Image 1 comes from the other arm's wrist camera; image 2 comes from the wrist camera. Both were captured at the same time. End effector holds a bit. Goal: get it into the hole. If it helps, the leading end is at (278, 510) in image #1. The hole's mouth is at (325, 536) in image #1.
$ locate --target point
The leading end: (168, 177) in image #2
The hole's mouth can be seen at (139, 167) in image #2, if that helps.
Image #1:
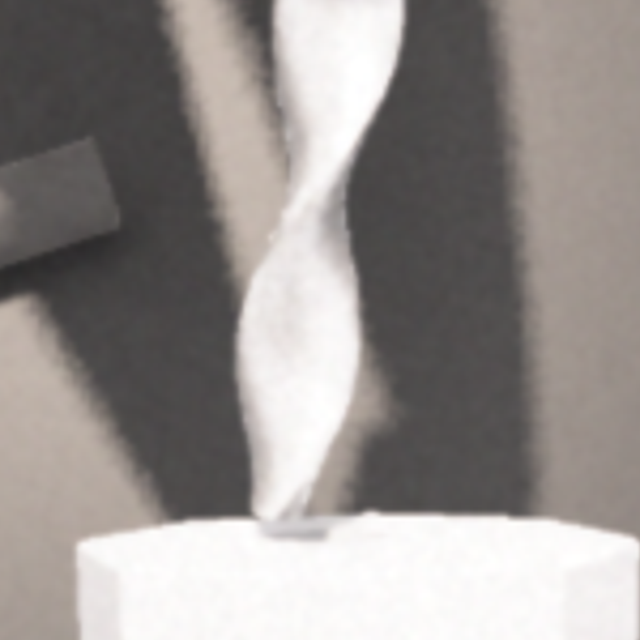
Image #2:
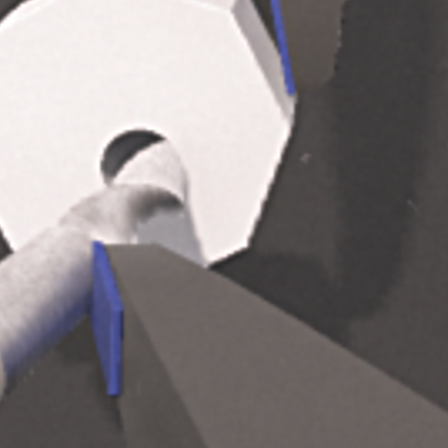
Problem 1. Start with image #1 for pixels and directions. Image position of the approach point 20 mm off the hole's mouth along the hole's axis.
(322, 305)

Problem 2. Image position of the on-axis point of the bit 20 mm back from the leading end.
(305, 282)

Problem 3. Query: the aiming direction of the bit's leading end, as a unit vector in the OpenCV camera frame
[-0.12, 0.95, 0.30]

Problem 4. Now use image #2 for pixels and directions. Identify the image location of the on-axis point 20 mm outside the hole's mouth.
(120, 209)

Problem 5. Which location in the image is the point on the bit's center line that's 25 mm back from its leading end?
(117, 223)

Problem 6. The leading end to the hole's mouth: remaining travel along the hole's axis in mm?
2.2 mm

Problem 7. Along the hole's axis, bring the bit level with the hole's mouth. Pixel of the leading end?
(170, 173)

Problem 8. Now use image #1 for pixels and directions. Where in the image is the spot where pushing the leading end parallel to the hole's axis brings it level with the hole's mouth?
(278, 535)

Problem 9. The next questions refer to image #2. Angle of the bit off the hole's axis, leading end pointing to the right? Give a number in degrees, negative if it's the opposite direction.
+9

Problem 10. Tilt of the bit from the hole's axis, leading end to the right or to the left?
right

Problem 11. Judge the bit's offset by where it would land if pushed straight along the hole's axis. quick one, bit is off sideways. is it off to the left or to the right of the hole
to the right
